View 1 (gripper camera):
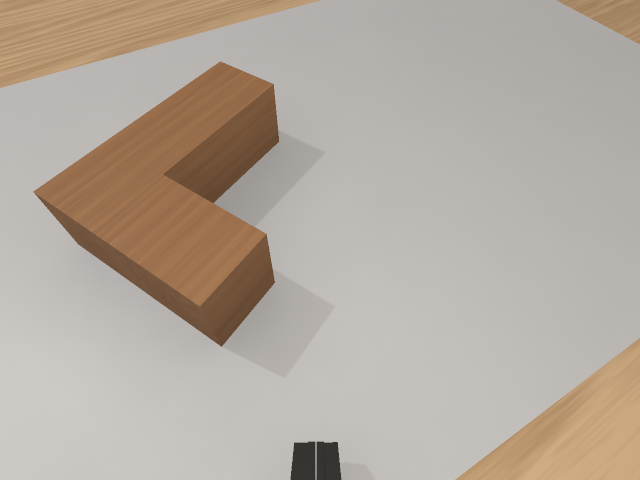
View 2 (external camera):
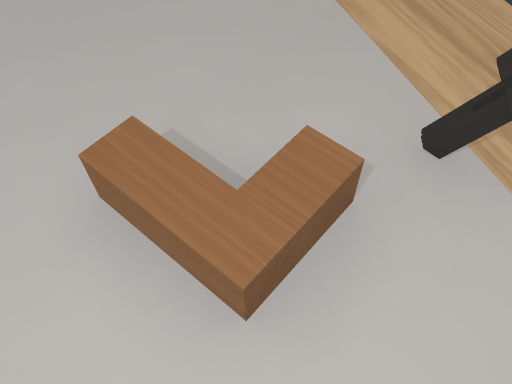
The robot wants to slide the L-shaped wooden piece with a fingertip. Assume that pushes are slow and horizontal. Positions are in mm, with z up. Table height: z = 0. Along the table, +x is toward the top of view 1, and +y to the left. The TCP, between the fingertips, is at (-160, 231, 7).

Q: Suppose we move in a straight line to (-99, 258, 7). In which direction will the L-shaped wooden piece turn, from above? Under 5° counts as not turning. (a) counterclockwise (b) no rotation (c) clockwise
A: b
